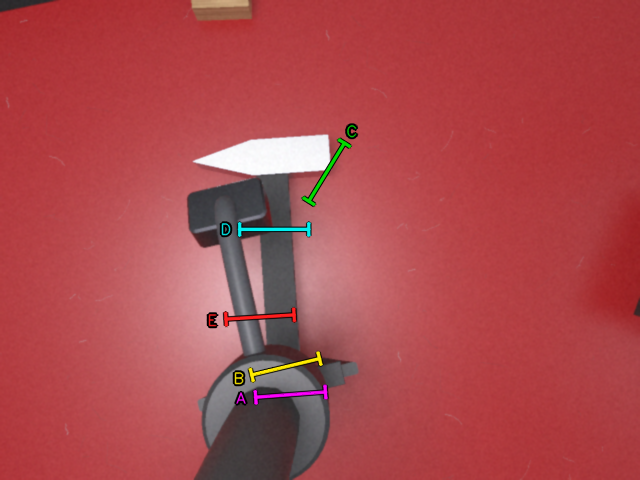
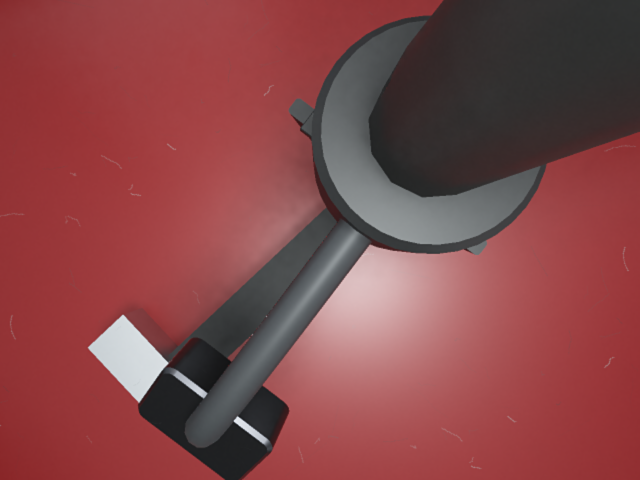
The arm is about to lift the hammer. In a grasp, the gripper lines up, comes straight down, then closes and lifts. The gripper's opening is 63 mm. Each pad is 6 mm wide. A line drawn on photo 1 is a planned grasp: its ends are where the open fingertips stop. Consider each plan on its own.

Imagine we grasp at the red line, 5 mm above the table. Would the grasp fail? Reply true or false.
true

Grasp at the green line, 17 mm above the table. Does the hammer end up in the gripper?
No
